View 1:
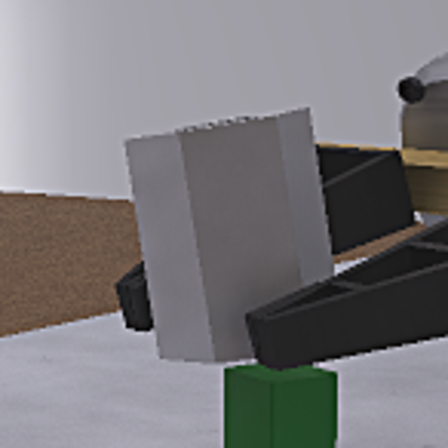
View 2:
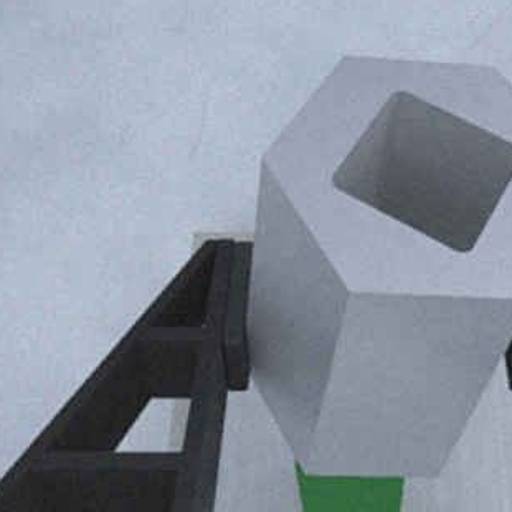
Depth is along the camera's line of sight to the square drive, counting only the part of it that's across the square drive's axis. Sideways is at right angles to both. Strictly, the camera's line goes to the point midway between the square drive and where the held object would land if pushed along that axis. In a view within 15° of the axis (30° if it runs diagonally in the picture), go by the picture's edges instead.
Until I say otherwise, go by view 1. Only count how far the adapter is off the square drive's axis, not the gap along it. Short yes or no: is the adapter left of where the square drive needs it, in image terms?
Yes

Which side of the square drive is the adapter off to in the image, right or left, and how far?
Left, 4.5 mm

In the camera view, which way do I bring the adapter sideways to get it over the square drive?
To the right

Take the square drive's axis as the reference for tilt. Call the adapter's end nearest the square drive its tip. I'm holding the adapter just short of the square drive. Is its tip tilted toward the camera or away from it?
Toward the camera.

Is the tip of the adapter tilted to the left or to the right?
The tip is tilted to the right.
